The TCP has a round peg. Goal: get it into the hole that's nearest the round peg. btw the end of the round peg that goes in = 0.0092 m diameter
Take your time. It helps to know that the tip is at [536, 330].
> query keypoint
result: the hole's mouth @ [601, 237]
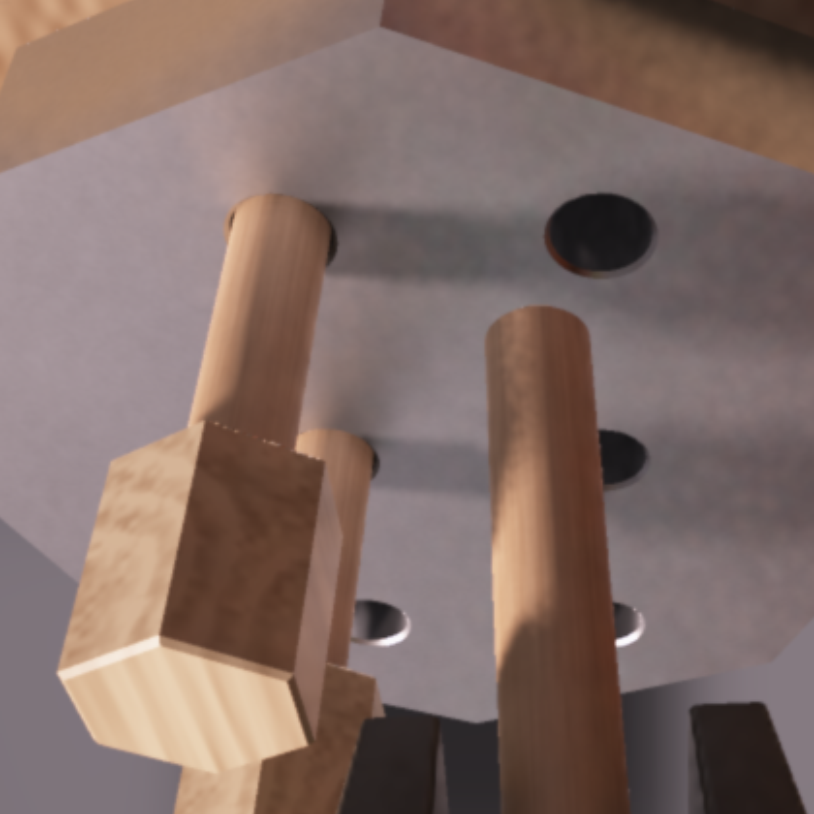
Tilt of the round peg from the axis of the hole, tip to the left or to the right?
Left

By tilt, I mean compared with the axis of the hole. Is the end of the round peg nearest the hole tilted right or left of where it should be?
left

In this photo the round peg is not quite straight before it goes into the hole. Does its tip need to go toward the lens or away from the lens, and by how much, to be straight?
Away from the lens, 3°

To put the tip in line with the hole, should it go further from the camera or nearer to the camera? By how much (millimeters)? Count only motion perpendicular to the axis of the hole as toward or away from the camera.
Further, 2.9 mm

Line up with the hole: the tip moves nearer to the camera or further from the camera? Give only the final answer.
Further

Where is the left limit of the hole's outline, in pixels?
[549, 235]

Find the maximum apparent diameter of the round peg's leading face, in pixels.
76 px

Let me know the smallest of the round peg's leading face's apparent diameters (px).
50 px

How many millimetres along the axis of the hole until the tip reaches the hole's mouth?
15.3 mm

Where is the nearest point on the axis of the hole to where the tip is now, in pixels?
[599, 355]

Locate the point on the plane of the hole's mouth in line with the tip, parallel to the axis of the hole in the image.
[542, 211]
